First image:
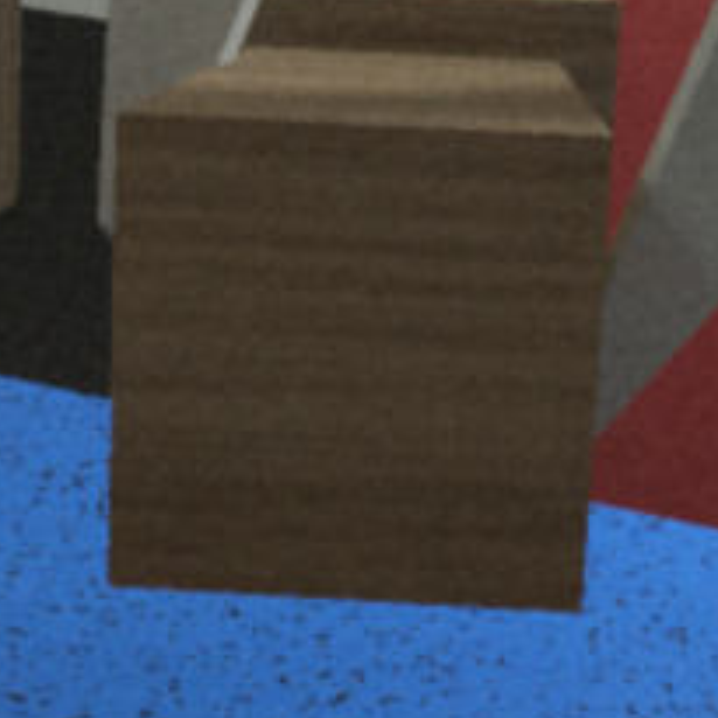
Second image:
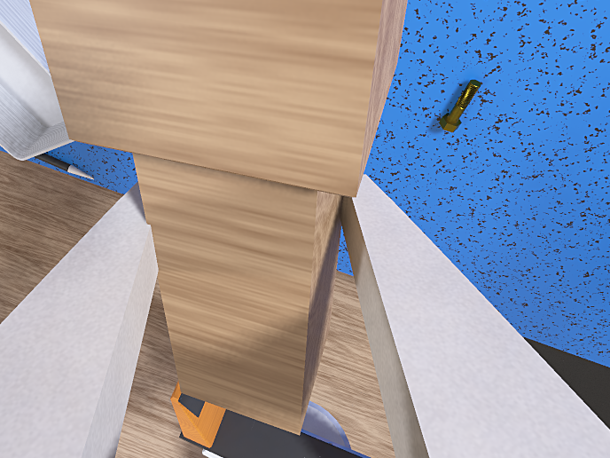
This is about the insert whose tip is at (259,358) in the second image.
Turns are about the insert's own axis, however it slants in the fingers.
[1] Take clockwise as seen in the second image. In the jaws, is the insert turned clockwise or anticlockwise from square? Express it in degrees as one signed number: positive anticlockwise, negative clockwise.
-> -20

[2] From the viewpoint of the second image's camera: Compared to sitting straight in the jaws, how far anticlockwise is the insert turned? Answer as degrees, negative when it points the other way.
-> -20

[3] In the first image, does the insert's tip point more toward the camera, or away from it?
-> toward

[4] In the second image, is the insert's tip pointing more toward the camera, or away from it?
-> away
